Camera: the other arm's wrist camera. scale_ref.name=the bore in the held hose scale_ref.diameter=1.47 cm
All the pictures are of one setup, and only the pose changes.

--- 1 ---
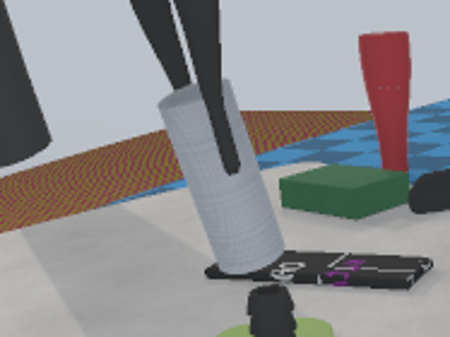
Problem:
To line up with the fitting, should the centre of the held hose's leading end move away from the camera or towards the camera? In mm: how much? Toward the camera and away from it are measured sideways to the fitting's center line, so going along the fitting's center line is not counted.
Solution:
Towards, 3.9 mm
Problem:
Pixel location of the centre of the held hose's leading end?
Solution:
(252, 256)

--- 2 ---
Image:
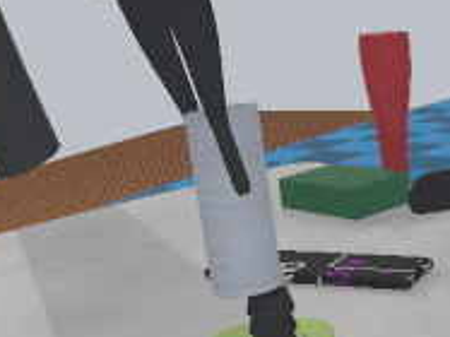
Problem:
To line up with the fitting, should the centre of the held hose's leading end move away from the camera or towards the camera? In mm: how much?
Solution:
Away, 1.8 mm
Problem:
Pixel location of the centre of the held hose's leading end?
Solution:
(247, 287)

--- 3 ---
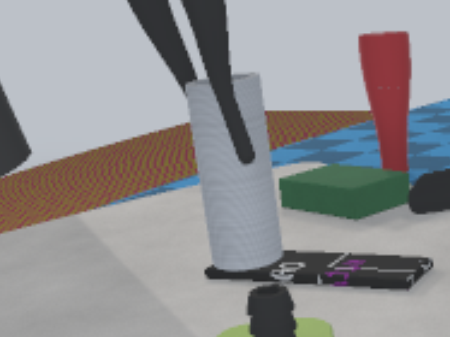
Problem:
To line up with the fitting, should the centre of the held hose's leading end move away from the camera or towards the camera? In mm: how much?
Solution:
Away, 0.9 mm
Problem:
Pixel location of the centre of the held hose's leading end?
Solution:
(248, 258)

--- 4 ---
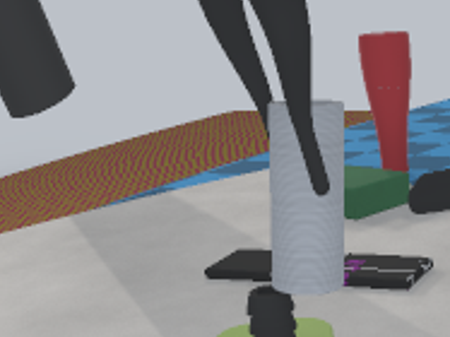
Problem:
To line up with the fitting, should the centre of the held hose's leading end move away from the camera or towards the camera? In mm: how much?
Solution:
Away, 4.5 mm
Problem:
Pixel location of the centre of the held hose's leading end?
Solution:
(307, 285)

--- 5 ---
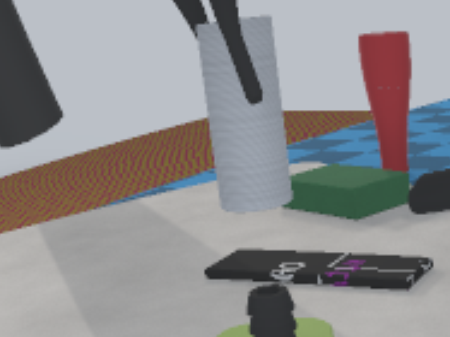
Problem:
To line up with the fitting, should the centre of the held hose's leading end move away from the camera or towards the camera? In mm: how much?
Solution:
0.0 mm
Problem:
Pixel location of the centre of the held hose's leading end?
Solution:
(256, 203)

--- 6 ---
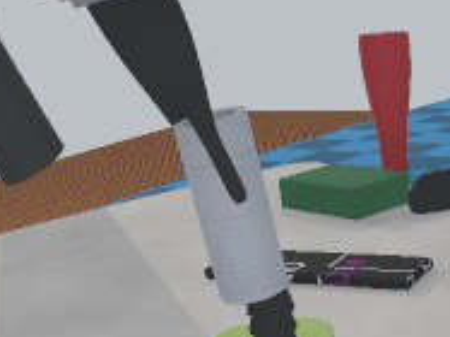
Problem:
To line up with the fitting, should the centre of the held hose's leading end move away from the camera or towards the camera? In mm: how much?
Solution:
Away, 1.0 mm
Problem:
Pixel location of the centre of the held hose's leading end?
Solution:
(254, 289)

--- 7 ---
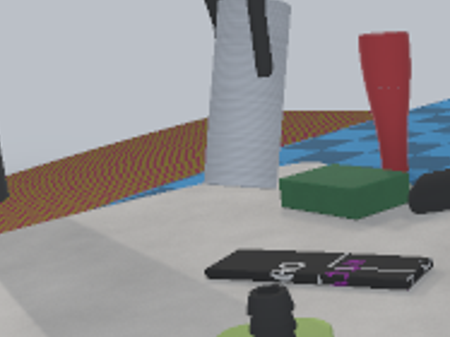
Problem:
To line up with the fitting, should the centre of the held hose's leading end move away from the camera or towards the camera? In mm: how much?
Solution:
Away, 1.6 mm
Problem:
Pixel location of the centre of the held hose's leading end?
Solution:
(240, 186)

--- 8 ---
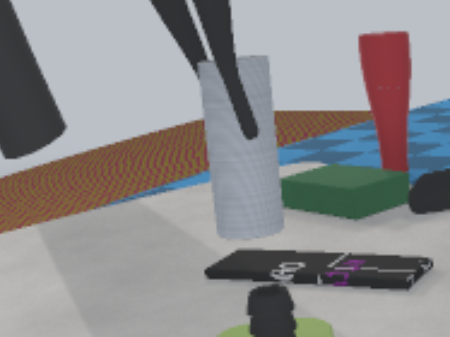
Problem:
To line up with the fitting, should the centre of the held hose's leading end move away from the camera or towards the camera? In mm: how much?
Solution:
Towards, 14.3 mm
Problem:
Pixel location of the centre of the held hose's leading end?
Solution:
(250, 230)
